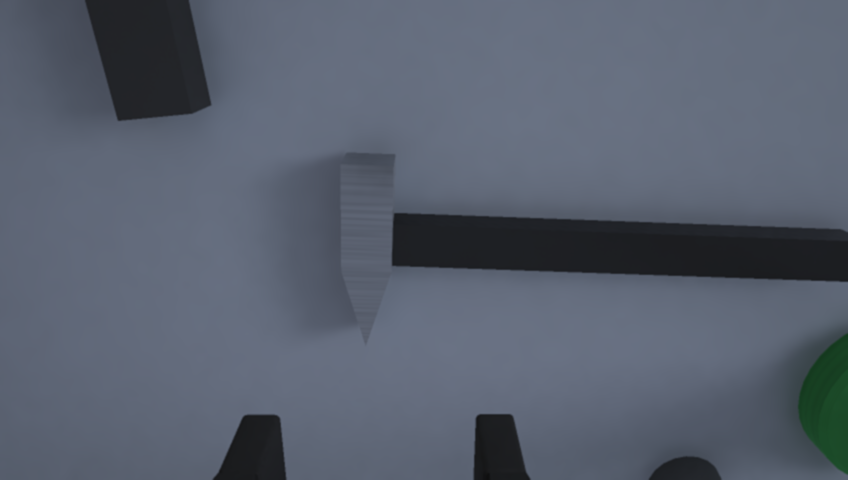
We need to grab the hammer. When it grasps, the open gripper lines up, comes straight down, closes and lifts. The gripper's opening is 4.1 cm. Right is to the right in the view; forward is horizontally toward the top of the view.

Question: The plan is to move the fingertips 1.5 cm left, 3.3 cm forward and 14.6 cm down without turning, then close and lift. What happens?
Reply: It's held firmly, and lifts cleanly.

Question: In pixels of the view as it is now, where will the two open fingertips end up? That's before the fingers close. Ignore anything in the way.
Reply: (315, 150) and (412, 150)

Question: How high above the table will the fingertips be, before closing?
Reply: 1.2 cm

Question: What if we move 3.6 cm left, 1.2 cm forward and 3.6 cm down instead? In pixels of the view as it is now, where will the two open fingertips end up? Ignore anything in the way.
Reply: (171, 318) and (326, 318)

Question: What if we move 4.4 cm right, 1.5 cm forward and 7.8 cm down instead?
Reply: (465, 250) and (590, 250)
